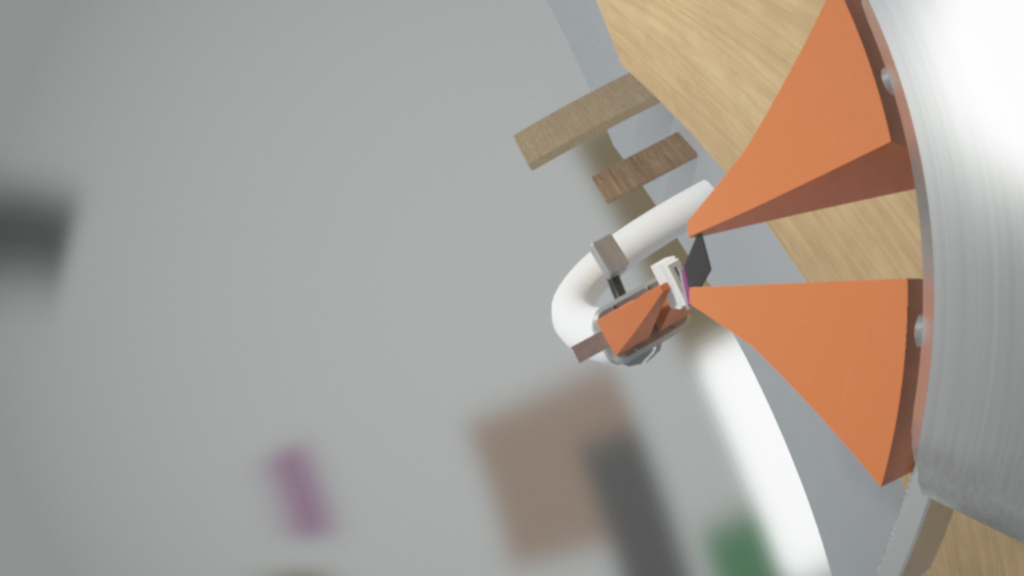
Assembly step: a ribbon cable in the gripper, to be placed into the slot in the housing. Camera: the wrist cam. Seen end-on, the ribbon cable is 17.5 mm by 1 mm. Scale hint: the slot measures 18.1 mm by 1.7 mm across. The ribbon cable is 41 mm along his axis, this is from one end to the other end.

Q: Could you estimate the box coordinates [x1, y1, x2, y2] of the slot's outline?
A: [674, 266, 691, 297]
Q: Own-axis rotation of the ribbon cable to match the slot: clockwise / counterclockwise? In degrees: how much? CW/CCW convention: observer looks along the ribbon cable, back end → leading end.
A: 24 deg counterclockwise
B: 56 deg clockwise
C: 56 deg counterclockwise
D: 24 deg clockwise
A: A
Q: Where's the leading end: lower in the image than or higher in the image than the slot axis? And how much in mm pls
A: 5 mm lower
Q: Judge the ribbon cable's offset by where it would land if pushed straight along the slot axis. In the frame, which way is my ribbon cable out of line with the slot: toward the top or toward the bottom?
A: bottom
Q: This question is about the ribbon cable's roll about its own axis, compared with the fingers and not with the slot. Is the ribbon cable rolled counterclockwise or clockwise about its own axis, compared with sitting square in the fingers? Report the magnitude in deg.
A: 6 deg counterclockwise
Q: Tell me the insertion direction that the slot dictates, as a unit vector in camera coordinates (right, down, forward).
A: [0.02, 0.00, 1.00]
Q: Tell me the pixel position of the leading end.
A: [684, 292]
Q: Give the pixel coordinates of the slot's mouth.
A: [682, 282]
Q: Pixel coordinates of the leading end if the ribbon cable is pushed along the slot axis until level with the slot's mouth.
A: [664, 292]
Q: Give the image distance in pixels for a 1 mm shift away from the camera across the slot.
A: 1.7
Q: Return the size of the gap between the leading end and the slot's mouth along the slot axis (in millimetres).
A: 26
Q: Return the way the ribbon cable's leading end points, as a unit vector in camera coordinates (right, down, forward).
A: [0.18, 0.40, 0.90]
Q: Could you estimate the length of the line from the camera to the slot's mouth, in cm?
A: 21.4 cm
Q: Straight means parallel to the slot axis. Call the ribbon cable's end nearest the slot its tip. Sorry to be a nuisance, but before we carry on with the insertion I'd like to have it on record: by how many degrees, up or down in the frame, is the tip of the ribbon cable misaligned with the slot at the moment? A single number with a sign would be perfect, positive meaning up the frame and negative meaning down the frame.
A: -24°
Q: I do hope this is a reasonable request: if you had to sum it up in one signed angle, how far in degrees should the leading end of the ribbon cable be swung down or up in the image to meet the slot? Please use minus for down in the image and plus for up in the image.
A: +24°
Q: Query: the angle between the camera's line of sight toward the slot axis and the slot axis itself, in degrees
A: 23
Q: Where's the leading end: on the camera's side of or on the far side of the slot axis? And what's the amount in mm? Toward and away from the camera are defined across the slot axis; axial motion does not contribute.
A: 11 mm to the camera's side
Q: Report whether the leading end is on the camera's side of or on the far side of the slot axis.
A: camera's side
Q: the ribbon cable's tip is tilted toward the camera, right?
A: no
